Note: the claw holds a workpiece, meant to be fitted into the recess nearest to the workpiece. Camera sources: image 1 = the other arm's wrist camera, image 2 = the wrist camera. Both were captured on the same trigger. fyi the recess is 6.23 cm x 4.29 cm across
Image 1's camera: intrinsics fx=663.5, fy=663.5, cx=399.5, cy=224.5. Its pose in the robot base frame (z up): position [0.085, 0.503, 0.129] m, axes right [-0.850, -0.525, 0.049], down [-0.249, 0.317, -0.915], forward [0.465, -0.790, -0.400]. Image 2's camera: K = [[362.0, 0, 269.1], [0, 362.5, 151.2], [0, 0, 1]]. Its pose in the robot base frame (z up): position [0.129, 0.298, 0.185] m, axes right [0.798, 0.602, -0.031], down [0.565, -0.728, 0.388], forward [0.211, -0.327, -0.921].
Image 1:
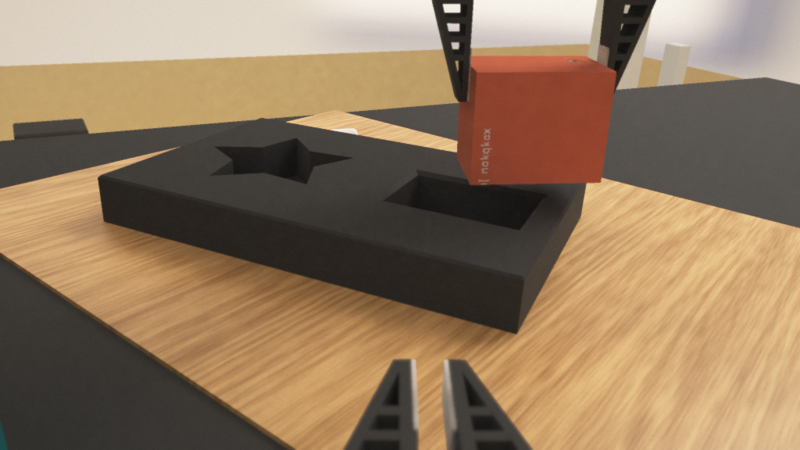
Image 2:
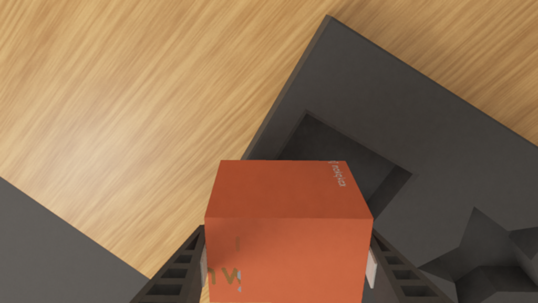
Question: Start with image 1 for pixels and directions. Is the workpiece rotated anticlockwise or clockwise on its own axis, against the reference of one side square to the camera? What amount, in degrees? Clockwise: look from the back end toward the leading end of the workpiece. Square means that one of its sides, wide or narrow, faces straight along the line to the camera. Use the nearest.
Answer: anticlockwise, 16°
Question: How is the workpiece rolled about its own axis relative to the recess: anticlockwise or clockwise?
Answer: anticlockwise
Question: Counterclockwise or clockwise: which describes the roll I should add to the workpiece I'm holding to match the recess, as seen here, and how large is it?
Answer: Clockwise, 29°.
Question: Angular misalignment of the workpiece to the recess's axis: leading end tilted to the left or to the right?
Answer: right
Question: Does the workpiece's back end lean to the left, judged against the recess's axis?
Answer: yes
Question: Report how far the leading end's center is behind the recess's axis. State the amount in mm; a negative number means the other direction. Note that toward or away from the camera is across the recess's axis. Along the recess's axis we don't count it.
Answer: 9.2
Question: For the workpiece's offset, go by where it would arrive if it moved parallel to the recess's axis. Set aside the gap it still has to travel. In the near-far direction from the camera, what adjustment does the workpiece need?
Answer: Move it nearer the camera.
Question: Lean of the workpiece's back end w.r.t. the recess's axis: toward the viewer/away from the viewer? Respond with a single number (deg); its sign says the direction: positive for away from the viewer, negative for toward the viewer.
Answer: -1
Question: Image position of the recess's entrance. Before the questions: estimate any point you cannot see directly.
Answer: (463, 196)
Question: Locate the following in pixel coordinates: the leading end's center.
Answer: (525, 169)
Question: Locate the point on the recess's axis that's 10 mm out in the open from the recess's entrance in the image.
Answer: (465, 175)
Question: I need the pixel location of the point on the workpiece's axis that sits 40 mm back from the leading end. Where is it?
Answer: (533, 80)
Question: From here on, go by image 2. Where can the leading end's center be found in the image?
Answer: (282, 196)
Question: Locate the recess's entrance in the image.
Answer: (337, 180)
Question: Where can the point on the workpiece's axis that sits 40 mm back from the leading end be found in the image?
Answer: (286, 250)
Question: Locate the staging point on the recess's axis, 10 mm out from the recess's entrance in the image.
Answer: (339, 190)
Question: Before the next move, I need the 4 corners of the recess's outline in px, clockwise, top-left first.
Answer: (306, 114), (414, 175), (363, 237), (261, 185)
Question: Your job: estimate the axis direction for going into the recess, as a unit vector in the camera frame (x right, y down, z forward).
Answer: [0.03, -0.39, 0.92]
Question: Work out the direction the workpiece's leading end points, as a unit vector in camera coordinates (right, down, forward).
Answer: [-0.01, -0.39, 0.92]
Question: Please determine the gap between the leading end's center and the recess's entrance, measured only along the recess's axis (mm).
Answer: 12.6 mm
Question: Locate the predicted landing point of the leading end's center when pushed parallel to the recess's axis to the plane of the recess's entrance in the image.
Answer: (282, 183)
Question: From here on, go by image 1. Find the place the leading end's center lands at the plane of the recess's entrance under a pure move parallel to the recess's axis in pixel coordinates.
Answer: (521, 195)
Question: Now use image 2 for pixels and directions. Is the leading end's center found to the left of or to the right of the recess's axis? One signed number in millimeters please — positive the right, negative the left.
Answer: -27.3
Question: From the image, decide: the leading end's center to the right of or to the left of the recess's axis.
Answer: left
